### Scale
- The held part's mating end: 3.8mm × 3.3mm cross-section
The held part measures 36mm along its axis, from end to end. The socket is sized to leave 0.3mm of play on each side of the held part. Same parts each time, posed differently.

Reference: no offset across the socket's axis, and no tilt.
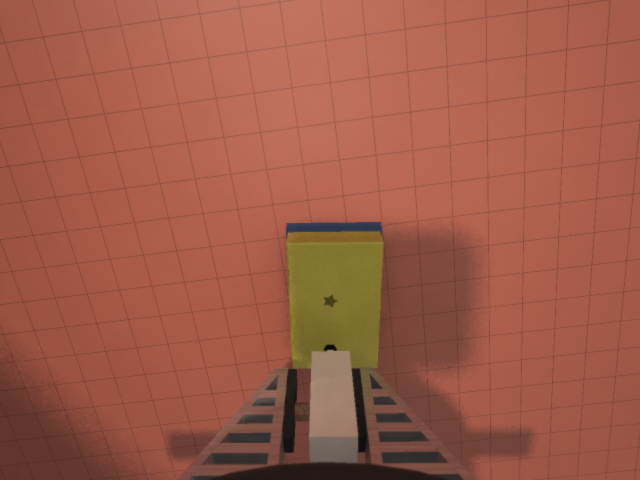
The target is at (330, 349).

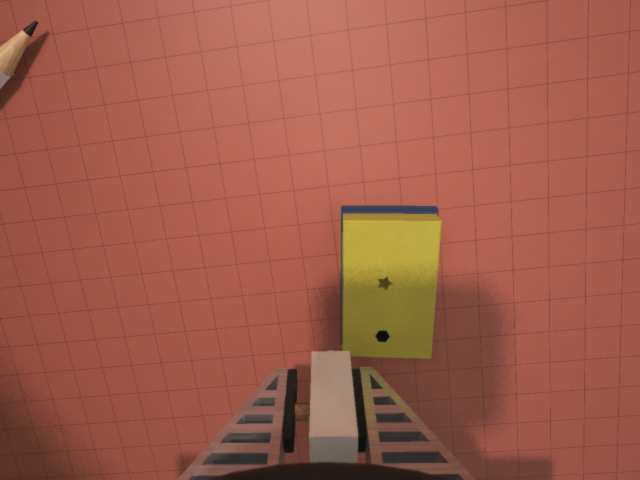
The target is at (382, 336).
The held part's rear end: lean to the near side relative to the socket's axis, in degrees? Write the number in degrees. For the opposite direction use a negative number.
-5
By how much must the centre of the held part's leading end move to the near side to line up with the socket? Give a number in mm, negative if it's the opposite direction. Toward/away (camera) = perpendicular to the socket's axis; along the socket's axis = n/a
5.5
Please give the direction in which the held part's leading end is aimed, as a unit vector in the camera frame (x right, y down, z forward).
[0.00, -0.39, 0.92]

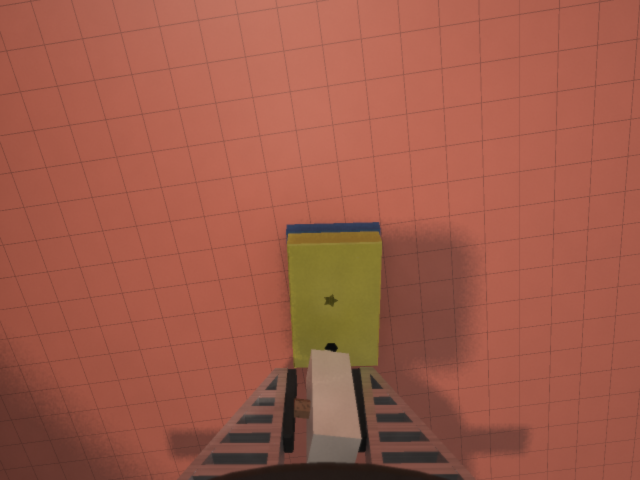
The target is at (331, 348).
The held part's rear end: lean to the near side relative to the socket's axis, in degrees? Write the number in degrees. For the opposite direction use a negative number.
0
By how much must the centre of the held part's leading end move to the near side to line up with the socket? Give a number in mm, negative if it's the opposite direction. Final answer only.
-1.0
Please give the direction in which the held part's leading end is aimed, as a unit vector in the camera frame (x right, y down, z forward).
[-0.03, -0.38, 0.92]
